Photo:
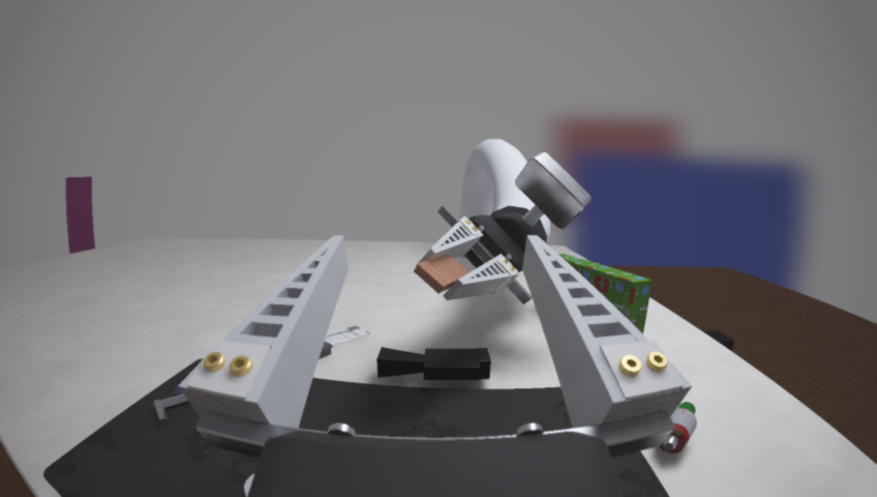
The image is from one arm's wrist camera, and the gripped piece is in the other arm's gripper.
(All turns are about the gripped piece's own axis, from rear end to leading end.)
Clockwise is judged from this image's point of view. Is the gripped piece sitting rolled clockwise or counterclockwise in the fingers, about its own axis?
counterclockwise

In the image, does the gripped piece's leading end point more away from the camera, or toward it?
toward

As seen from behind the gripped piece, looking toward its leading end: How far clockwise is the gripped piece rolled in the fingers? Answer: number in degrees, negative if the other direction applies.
9

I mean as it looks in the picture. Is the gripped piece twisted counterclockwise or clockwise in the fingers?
counterclockwise

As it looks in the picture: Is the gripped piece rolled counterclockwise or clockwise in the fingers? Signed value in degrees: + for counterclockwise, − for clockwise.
9
